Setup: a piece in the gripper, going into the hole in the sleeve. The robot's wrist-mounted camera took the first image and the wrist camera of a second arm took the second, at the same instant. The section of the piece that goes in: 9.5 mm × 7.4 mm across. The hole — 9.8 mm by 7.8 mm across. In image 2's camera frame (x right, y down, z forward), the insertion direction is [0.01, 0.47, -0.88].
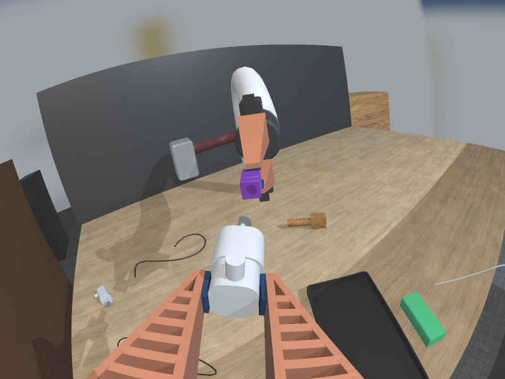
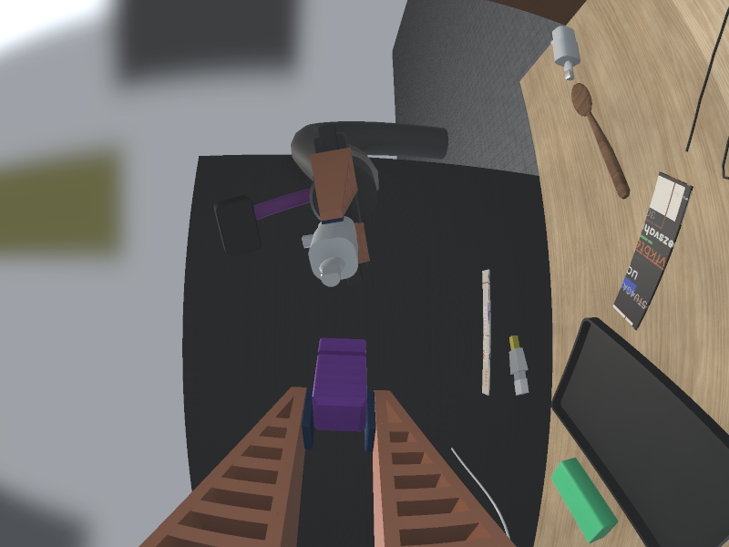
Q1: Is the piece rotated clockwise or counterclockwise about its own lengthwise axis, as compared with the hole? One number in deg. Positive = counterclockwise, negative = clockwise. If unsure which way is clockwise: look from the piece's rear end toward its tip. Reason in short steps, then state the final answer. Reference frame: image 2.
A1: Across its tip, its midline runs from (321, 280) to (339, 277)
Matched to the hole, that would run from (321, 278) to (339, 279)
So it's rolled about 12° clockwise
So: -12
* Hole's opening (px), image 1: (250, 190)
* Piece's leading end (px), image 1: (243, 222)
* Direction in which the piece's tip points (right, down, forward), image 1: [0.04, -0.47, 0.88]
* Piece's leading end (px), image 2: (330, 278)
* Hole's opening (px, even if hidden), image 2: (342, 355)
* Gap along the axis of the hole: 54.2 mm
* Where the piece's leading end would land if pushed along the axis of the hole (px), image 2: (320, 353)
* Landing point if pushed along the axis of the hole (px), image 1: (248, 181)
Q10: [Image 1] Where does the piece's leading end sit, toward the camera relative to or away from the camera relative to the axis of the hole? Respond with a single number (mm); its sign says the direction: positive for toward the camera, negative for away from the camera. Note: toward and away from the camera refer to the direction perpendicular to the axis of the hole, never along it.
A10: 7.4
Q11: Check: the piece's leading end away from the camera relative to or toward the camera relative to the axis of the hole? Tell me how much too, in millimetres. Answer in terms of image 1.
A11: Toward, 7.4 mm
